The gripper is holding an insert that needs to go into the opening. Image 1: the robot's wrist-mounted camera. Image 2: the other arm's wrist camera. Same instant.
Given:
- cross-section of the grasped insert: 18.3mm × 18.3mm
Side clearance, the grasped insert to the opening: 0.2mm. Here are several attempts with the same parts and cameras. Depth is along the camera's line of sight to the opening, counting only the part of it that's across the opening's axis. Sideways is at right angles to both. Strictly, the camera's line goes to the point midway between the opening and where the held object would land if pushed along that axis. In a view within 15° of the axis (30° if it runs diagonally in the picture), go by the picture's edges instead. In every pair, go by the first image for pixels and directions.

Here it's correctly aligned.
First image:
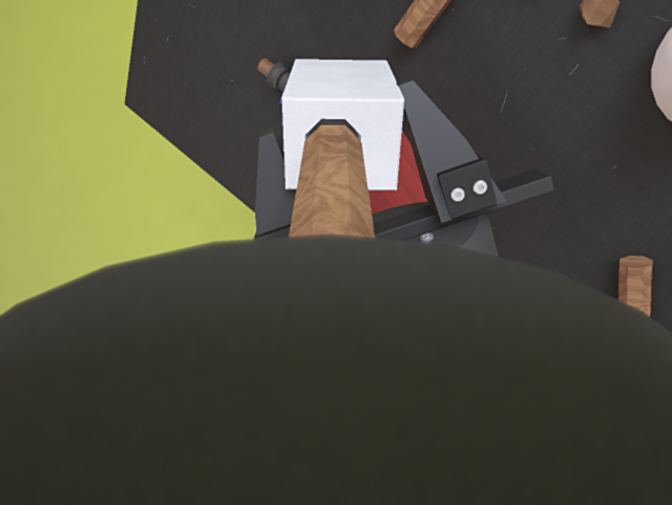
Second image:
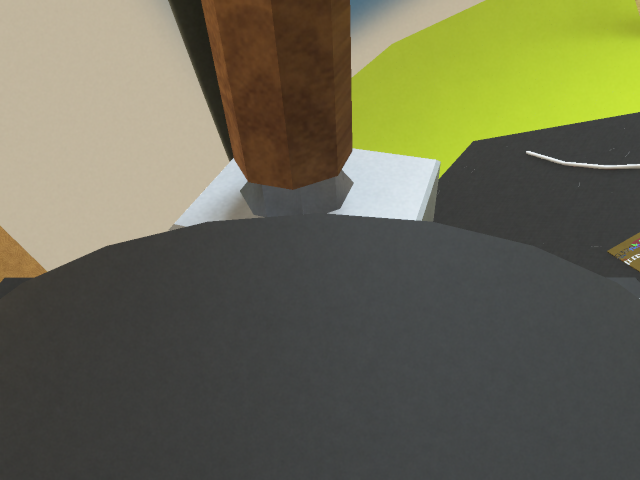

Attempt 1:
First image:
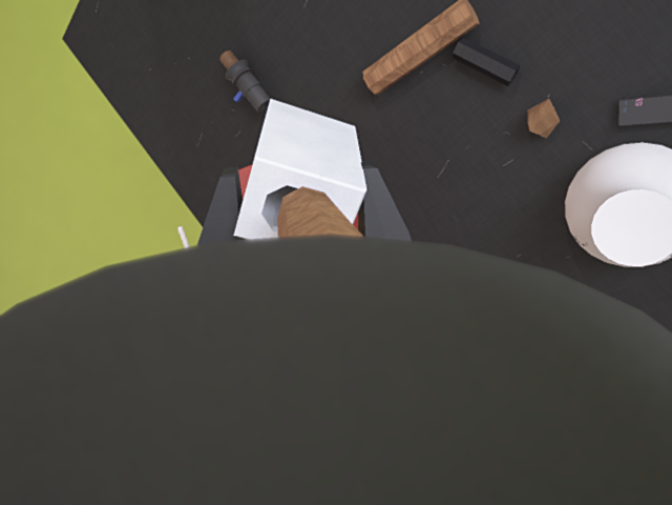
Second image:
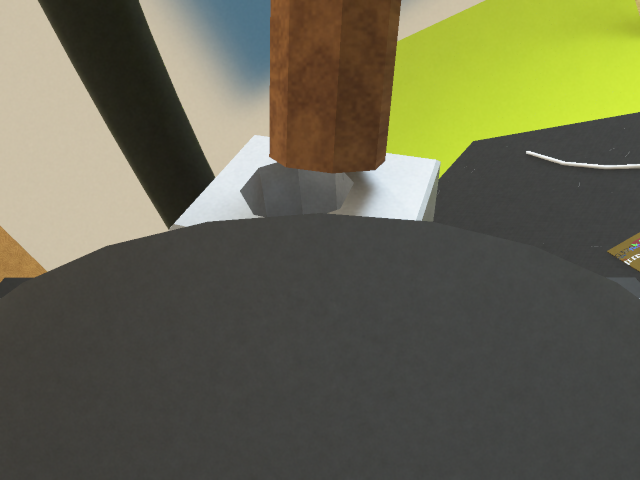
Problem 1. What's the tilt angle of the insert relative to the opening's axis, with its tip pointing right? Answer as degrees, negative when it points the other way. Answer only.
-3
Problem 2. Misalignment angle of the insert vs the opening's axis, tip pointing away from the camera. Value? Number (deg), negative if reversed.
20
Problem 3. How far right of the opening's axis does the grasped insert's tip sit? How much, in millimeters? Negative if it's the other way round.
6
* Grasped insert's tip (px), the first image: [306, 215]
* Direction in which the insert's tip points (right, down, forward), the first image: [-0.12, -0.23, 0.96]

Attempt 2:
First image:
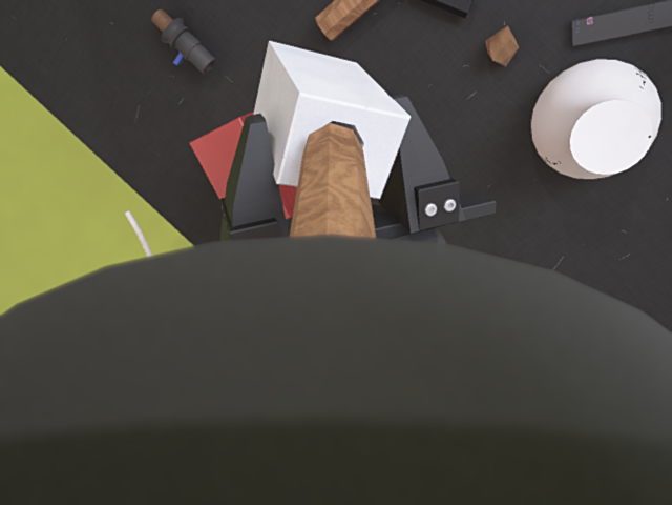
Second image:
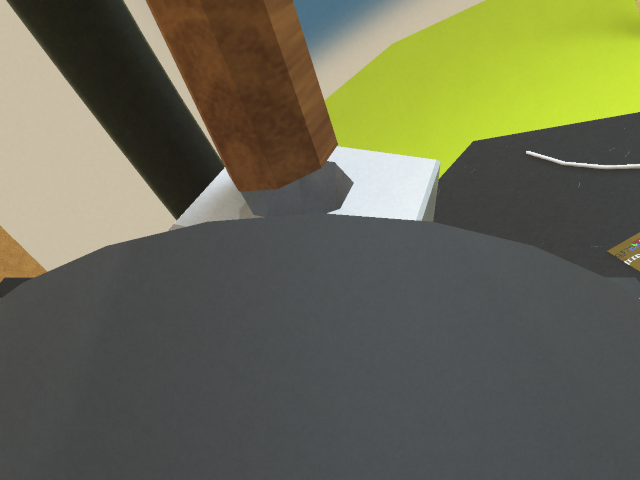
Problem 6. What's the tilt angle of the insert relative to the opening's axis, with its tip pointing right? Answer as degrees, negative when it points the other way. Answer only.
10
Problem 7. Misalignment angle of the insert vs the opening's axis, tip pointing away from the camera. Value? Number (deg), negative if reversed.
12
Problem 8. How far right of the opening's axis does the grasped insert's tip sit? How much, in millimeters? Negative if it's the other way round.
-1
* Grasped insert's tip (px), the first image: [332, 153]
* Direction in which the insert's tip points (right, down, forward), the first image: [0.00, -0.52, 0.85]

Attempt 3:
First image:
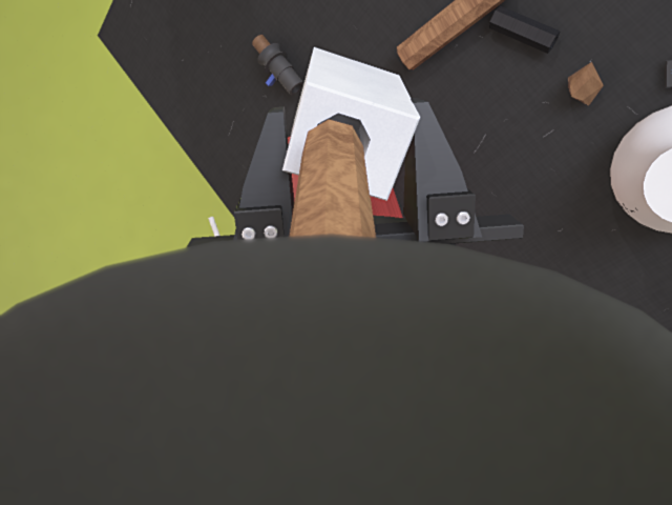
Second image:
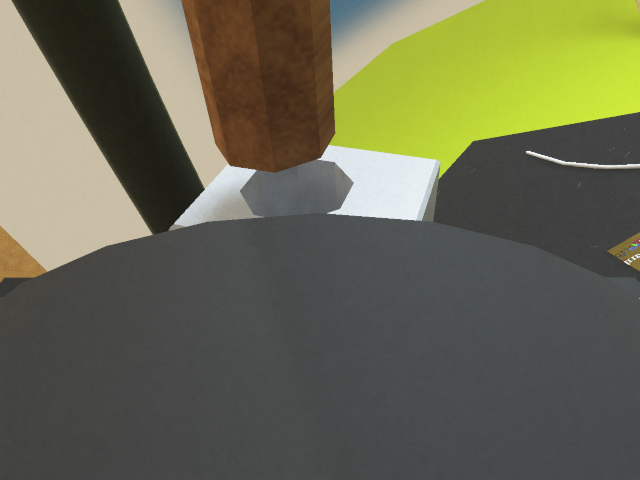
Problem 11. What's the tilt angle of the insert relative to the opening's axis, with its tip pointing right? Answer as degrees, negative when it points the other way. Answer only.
0
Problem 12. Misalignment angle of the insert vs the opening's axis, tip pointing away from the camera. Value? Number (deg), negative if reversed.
-1
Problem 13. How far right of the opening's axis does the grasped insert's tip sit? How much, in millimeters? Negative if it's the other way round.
-3
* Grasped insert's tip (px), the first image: [332, 149]
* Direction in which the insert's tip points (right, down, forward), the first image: [0.00, -0.53, 0.85]

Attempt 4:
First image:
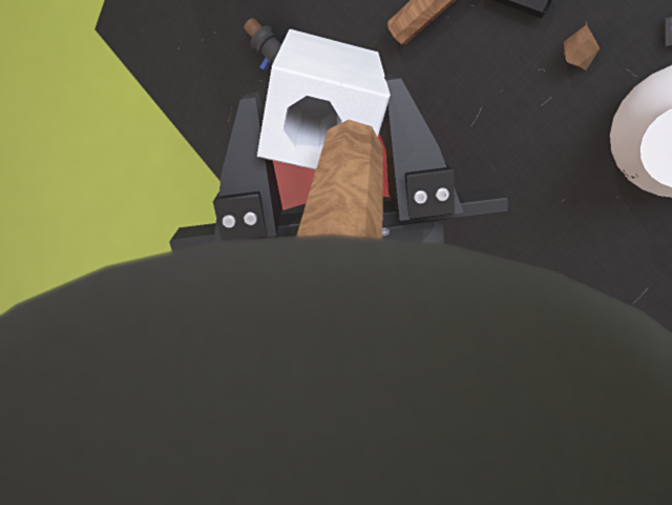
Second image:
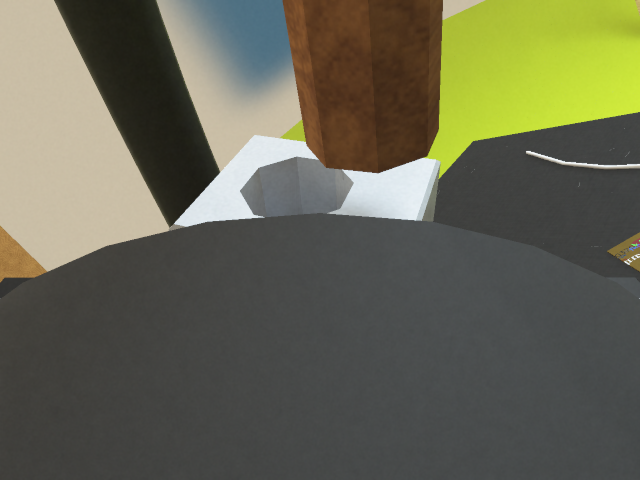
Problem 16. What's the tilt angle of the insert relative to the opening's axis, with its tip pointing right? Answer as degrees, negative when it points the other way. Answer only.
4
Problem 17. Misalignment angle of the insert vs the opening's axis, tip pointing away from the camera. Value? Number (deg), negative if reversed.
1
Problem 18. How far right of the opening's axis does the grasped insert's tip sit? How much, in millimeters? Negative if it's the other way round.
13
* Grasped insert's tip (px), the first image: [351, 149]
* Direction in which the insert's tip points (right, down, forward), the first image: [0.08, -0.53, 0.84]

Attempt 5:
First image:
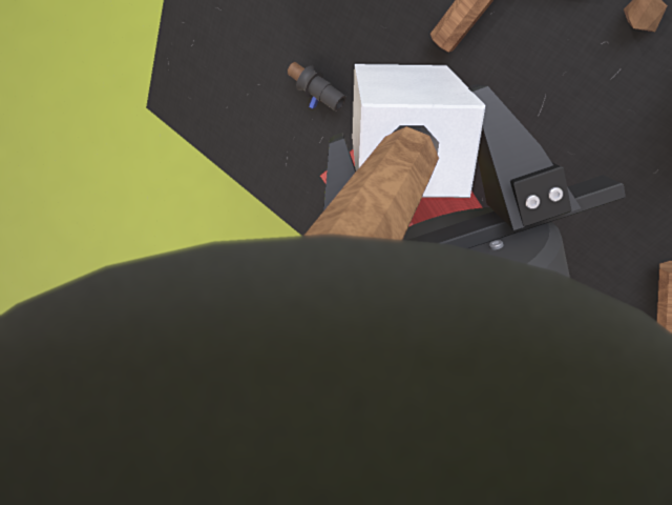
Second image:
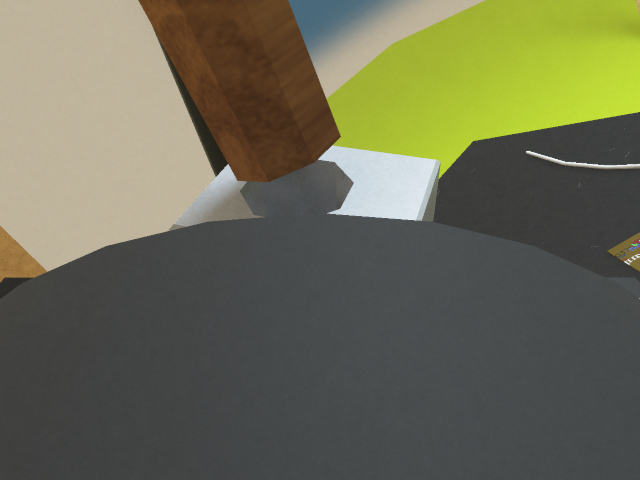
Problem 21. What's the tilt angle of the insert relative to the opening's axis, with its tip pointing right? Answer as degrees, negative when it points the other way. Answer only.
18
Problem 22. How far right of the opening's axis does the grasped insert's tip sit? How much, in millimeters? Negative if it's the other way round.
-1
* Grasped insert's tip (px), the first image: [407, 157]
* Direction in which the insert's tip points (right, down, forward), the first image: [0.32, -0.49, 0.81]
